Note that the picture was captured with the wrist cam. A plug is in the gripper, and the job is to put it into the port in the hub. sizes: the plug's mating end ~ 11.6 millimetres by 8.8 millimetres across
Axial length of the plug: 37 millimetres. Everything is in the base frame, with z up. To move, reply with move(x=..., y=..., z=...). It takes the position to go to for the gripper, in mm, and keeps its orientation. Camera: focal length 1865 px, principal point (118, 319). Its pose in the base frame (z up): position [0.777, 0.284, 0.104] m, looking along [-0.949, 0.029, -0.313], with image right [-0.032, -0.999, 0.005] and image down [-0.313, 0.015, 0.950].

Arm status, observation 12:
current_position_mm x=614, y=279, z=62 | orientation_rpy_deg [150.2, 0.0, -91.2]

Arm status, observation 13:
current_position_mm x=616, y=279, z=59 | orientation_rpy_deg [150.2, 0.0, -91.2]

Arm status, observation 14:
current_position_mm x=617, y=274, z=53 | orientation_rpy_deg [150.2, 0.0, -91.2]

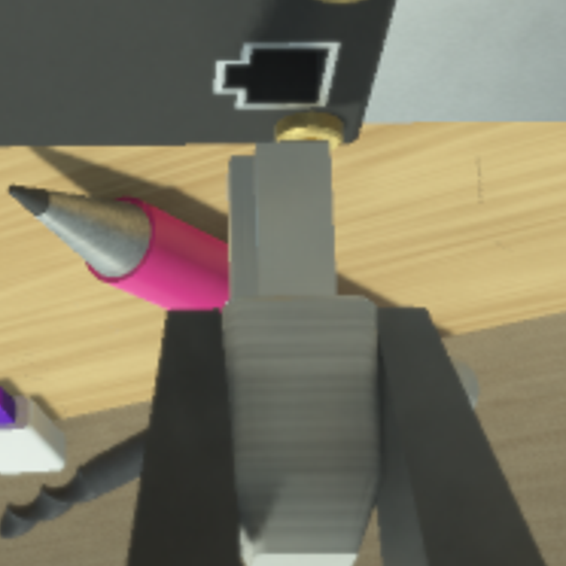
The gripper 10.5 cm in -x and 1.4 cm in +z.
move(x=512, y=274, z=67)
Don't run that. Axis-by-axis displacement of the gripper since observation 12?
x=3, y=-5, z=-9
